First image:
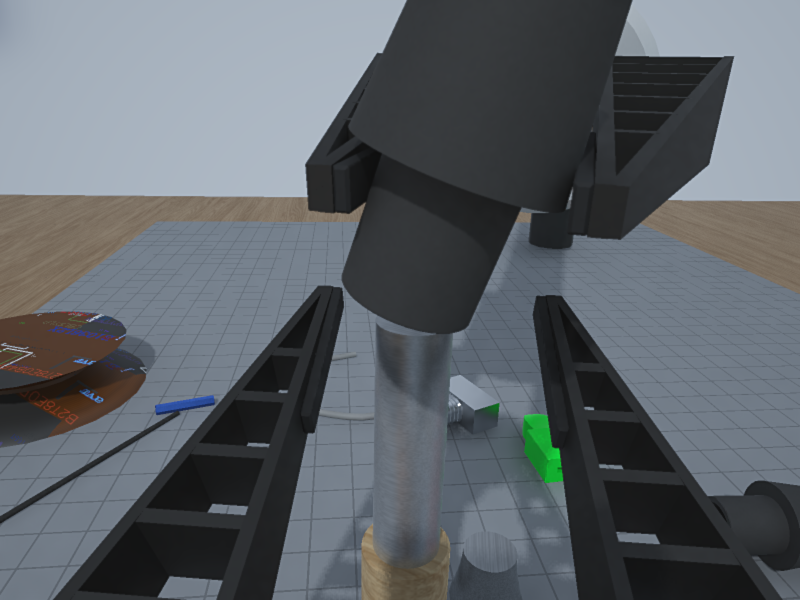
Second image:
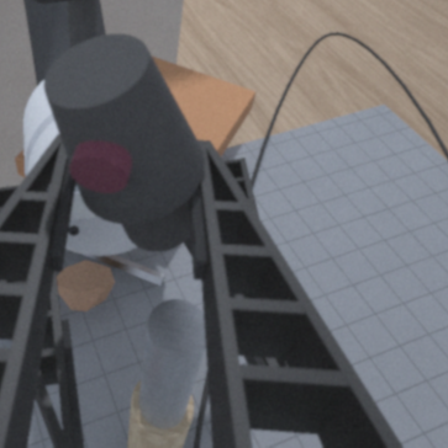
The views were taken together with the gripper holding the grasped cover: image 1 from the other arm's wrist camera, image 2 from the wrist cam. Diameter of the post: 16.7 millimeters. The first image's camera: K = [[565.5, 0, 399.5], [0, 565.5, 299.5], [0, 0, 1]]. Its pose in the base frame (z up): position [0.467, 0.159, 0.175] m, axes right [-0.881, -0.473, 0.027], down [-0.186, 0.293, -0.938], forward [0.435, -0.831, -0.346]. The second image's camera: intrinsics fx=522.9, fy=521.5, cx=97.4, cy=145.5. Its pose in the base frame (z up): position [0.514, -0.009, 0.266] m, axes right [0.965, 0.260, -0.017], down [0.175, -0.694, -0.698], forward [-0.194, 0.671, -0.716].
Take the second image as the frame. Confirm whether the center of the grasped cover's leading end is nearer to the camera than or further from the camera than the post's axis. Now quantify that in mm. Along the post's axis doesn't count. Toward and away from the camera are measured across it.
further, 24.4 mm
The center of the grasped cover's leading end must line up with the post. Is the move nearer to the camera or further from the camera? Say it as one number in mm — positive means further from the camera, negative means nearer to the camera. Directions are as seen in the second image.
-24.4
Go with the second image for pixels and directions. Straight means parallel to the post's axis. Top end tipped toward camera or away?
toward
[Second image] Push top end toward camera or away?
away
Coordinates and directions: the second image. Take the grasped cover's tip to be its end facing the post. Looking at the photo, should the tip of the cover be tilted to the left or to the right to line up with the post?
To the left.
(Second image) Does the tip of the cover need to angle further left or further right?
Further left
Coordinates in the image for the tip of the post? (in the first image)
(414, 320)
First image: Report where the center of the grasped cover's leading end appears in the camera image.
(406, 297)
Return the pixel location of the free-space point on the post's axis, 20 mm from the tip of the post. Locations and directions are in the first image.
(418, 228)
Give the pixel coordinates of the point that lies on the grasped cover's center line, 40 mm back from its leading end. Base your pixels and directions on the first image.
(506, 41)
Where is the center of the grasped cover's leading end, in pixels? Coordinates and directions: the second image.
(161, 218)
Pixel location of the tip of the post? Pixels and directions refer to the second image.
(178, 327)
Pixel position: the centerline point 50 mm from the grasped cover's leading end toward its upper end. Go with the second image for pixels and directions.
(105, 93)
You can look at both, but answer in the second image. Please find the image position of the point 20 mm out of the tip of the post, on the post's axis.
(185, 290)
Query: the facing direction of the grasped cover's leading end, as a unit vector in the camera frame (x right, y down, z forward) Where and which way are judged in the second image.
[0.33, 0.66, 0.68]
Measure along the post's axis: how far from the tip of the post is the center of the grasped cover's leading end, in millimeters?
14.5 mm
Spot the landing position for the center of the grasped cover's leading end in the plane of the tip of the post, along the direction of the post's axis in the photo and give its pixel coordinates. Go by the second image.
(158, 246)
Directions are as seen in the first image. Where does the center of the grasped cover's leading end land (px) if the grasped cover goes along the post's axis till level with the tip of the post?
(403, 377)
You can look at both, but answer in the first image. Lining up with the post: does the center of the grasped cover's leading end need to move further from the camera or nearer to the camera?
further
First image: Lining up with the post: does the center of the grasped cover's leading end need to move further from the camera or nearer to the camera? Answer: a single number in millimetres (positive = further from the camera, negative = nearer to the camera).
+26.0
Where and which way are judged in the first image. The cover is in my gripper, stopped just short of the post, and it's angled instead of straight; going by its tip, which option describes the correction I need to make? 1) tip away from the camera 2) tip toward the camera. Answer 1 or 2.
2
